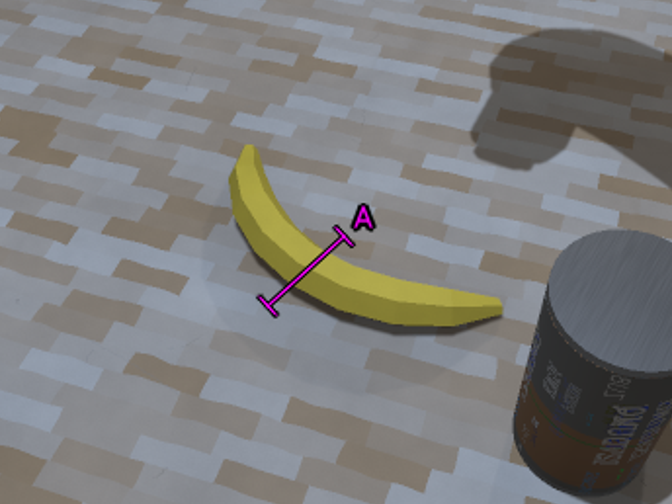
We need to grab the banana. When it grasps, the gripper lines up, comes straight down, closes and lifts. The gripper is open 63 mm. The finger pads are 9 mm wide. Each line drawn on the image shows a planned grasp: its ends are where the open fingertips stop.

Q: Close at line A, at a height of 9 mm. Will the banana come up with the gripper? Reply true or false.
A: true
